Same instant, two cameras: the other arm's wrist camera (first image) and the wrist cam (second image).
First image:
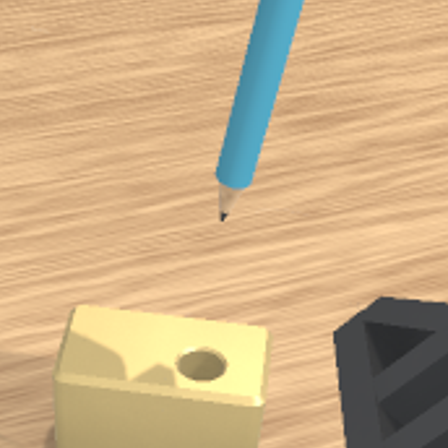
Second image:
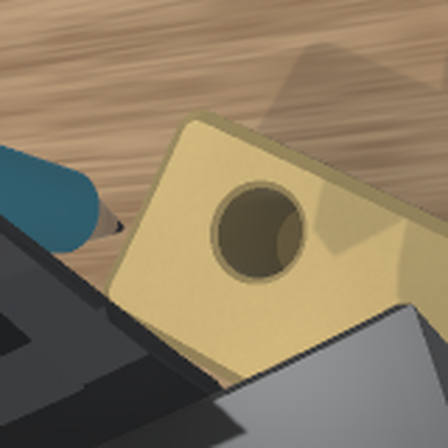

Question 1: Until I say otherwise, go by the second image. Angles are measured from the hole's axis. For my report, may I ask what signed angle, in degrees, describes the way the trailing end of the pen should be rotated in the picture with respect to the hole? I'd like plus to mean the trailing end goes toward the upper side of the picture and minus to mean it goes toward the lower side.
-3°
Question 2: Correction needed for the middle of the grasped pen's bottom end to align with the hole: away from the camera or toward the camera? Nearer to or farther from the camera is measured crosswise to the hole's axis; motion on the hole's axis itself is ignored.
toward
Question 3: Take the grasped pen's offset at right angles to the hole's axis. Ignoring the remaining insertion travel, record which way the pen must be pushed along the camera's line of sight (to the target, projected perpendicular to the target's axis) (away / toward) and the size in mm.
Toward, 2.1 mm
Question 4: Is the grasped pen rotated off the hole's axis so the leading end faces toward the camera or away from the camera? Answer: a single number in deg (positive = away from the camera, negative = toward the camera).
-7
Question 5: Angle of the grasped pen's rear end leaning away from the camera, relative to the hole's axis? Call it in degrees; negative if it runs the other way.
7
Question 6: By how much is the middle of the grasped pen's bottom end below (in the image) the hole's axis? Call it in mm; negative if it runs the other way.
2.6
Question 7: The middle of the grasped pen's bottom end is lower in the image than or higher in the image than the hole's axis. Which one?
lower
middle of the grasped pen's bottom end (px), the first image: x=221, y=220
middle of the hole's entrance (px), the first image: x=201, y=363
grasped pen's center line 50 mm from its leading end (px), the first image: x=277, y=17
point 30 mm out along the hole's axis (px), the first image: x=210, y=271
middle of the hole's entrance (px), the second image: x=257, y=232
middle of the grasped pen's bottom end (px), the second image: x=120, y=228
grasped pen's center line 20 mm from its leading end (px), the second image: x=20, y=198
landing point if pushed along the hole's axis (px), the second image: x=240, y=248
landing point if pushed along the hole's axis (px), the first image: x=207, y=356
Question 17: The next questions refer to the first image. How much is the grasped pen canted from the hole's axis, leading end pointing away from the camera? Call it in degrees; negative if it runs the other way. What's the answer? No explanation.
1
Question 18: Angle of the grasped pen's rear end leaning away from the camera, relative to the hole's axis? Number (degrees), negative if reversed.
-1
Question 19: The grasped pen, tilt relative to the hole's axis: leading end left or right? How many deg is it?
left, 8°
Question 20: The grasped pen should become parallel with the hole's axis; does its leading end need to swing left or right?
right
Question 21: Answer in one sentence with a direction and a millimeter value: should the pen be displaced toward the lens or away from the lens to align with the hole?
It should be displaced 3.0 mm toward the lens.
